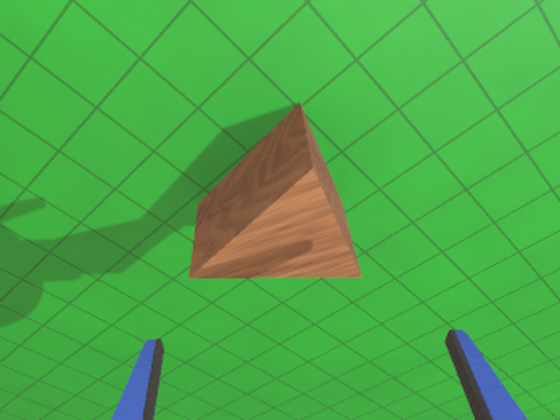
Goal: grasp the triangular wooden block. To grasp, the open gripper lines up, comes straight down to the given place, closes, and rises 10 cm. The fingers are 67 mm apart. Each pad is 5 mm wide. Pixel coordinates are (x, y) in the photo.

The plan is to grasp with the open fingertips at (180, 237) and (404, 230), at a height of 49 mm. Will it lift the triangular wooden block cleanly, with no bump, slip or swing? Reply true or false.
false
